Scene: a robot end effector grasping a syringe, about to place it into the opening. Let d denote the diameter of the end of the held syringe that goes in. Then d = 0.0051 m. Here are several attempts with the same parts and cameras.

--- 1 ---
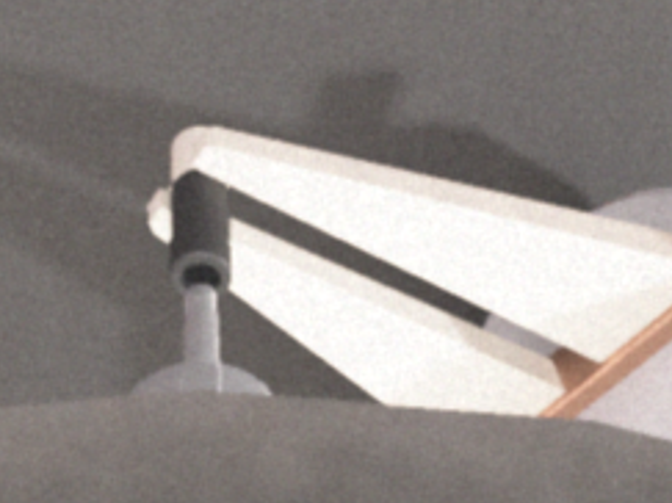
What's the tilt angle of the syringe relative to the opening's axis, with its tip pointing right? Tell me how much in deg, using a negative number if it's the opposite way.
+0.1
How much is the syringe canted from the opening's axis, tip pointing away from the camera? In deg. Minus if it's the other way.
0.0
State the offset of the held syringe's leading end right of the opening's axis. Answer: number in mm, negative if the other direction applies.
0.0
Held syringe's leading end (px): [200, 295]
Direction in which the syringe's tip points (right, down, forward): [-0.01, -0.69, 0.72]
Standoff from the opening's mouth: 3.5 mm

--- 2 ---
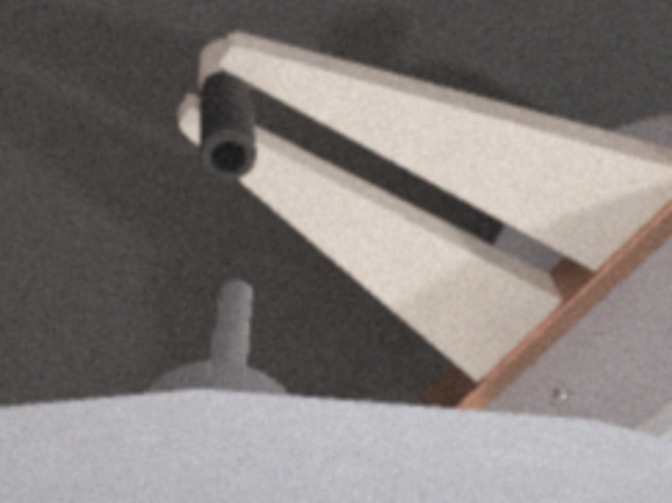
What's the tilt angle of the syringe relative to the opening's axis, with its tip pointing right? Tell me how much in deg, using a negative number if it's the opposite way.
+6.8
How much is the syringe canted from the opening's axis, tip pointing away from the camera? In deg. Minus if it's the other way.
-4.0
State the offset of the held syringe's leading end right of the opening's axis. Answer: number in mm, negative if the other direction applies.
+0.3
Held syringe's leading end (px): [236, 291]
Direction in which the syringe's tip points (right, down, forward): [0.10, -0.71, 0.70]
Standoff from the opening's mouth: 29.9 mm

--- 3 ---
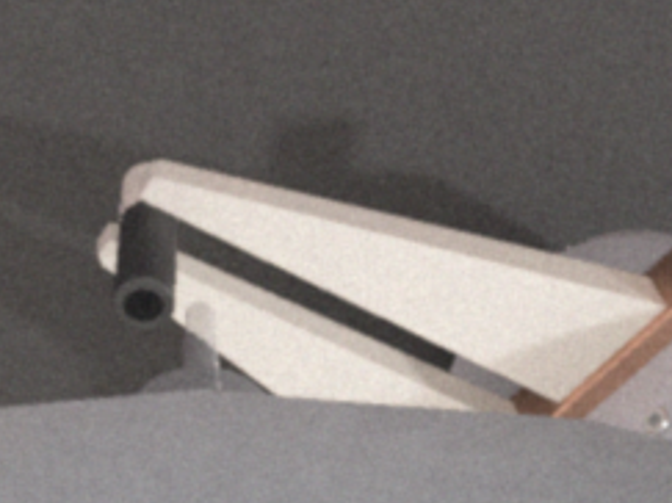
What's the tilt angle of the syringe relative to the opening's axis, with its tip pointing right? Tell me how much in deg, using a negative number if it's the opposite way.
0.0
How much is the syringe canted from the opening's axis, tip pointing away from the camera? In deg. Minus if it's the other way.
0.0
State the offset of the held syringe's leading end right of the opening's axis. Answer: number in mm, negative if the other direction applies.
+8.0
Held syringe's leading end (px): [200, 313]
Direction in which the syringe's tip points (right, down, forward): [-0.01, -0.64, 0.77]
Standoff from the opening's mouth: 1.1 mm

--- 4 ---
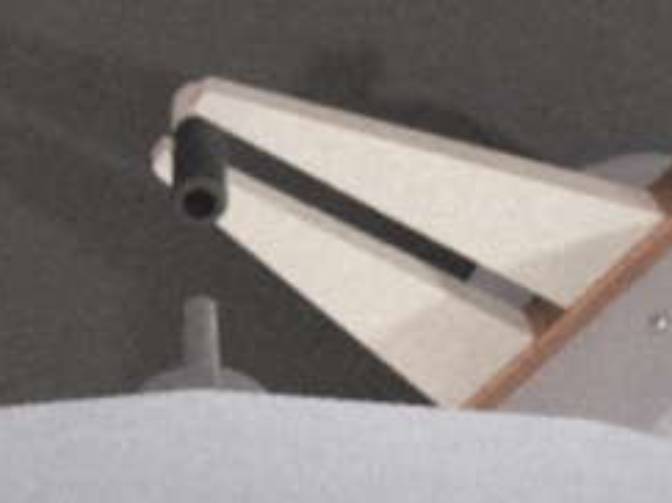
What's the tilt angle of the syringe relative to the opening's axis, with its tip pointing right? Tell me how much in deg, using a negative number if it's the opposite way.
0.0
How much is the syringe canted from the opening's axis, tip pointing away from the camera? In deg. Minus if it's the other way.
0.0
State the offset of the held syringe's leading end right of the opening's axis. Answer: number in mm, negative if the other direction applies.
0.0
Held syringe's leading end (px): [200, 307]
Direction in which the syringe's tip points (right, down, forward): [-0.01, -0.66, 0.75]
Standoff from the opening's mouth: 26.4 mm

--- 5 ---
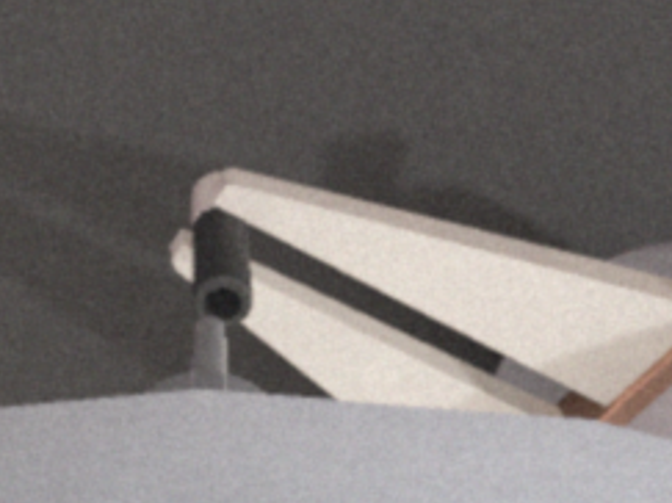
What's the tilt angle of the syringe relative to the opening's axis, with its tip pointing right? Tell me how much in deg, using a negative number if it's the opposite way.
+1.7
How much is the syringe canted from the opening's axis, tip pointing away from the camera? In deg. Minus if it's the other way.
+1.8
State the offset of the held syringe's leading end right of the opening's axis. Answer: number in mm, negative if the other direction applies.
-1.9
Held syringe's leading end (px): [210, 328]
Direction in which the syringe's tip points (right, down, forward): [0.02, -0.59, 0.81]
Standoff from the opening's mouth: 7.4 mm

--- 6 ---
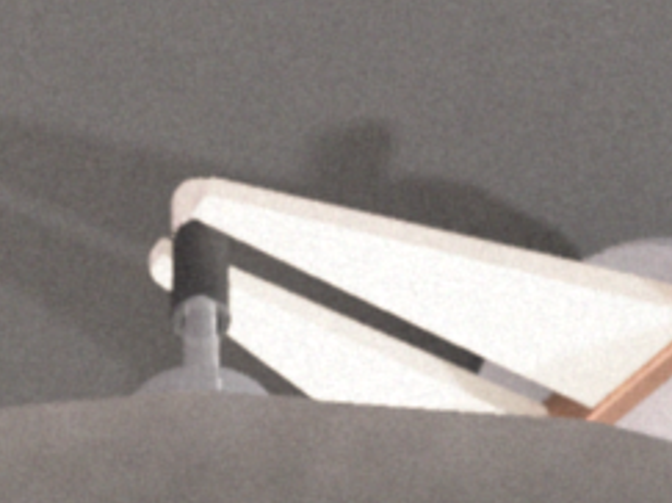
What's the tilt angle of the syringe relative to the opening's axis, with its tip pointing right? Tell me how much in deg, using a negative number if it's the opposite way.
0.0
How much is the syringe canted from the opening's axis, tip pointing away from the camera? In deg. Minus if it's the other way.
0.0
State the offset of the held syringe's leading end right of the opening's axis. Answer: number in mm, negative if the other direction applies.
-0.1
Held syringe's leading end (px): [200, 307]
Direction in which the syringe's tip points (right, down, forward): [-0.01, -0.66, 0.75]
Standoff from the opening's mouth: 3.4 mm

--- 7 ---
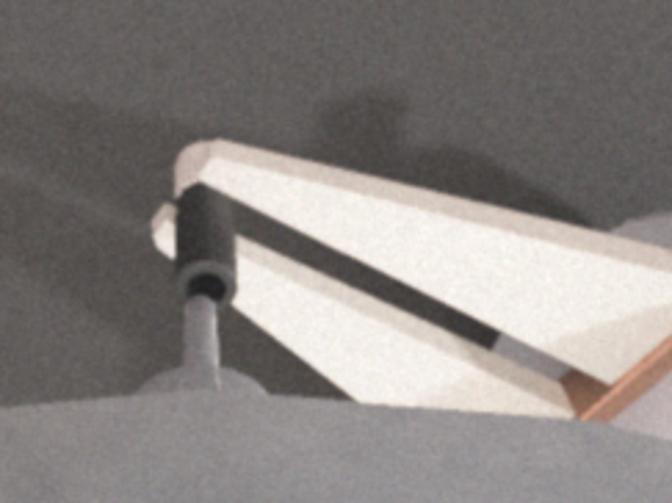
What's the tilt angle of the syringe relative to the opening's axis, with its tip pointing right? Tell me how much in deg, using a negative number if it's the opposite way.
0.0
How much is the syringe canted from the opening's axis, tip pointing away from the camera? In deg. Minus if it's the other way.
0.0
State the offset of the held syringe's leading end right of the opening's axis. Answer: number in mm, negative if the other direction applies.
-0.8
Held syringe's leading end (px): [200, 307]
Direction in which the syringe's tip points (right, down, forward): [-0.01, -0.66, 0.75]
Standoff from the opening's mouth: 0.6 mm

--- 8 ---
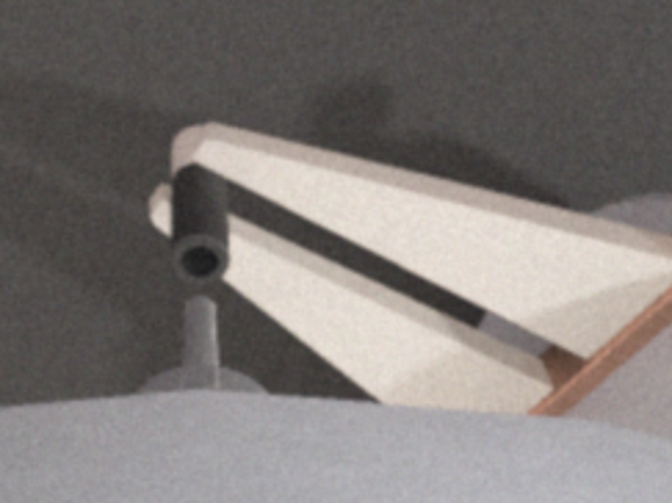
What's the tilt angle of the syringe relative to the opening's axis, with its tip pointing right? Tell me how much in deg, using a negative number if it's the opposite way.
0.0
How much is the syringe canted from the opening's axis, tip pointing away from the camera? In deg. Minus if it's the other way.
0.0
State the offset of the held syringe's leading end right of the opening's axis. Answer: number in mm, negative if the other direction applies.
-0.1
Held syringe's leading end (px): [199, 307]
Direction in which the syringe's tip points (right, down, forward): [-0.01, -0.66, 0.75]
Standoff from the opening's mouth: 10.9 mm
